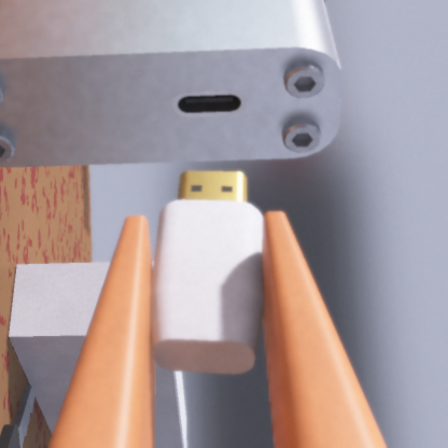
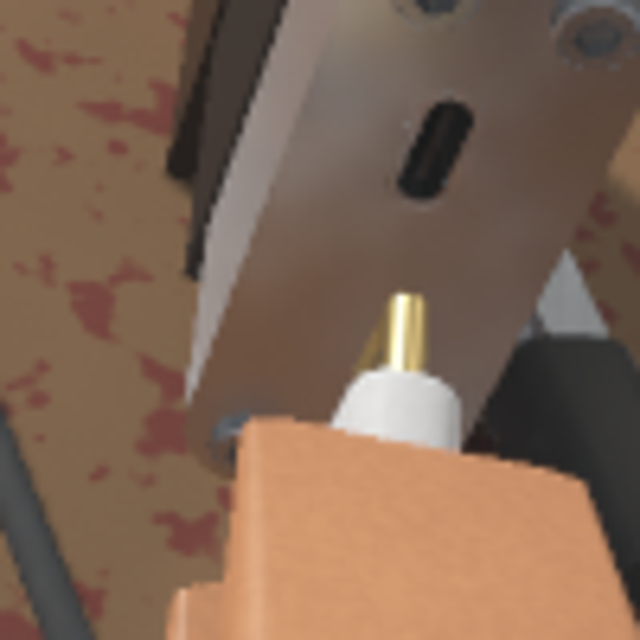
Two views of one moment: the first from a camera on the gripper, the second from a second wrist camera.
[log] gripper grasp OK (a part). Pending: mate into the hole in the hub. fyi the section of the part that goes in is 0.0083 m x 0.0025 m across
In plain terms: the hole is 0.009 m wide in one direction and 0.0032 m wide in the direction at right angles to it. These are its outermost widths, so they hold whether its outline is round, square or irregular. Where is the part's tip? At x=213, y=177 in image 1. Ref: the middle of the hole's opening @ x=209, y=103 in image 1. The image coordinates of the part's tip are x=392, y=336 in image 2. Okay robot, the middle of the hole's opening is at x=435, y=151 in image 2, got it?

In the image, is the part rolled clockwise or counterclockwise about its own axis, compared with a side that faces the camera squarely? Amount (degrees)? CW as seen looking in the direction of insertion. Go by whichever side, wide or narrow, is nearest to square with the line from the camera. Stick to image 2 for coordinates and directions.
15 degrees clockwise
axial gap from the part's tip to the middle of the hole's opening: 17 mm
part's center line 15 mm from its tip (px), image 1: x=208, y=271
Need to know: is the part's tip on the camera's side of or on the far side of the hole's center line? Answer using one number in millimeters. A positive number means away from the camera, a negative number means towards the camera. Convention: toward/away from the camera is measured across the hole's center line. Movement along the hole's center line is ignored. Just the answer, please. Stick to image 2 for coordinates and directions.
-1
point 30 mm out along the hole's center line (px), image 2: x=441, y=521
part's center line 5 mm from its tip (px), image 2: x=387, y=404
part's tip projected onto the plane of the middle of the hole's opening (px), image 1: x=208, y=88
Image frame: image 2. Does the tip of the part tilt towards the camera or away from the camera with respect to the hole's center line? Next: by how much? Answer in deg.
4 degrees towards
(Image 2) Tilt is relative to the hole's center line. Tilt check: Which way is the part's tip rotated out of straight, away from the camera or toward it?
The tip is rotated 4° toward the camera.
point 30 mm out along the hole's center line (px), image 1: x=218, y=273
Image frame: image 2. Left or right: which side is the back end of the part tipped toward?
Left
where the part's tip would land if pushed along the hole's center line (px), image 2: x=394, y=142
